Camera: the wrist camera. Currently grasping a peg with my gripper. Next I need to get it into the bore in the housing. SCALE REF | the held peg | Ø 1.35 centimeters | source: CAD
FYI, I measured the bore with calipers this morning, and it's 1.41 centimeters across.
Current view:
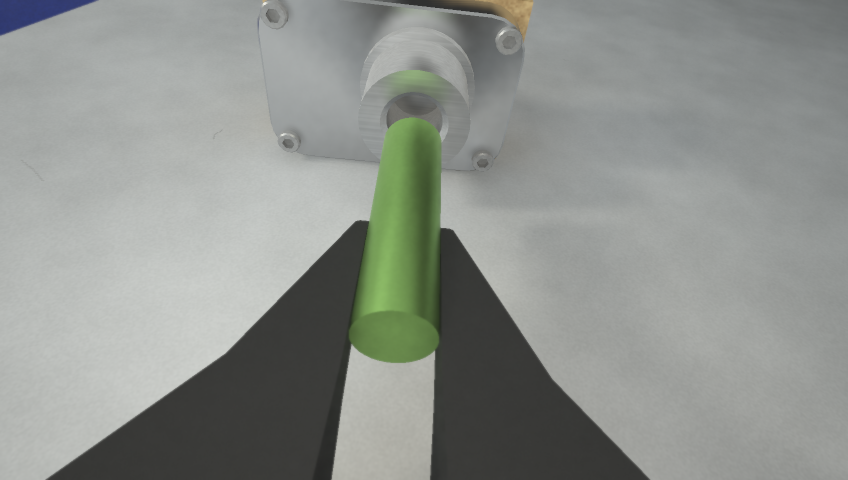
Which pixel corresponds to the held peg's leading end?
(412, 143)
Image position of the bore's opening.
(414, 124)
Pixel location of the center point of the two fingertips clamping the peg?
(404, 232)
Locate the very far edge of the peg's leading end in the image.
(410, 167)
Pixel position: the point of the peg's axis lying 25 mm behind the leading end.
(406, 212)
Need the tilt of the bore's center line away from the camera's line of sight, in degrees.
29.5
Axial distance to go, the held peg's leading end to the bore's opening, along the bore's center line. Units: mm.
8.9 mm
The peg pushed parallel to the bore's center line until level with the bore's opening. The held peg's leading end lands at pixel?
(414, 124)
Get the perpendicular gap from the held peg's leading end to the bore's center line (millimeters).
0.1
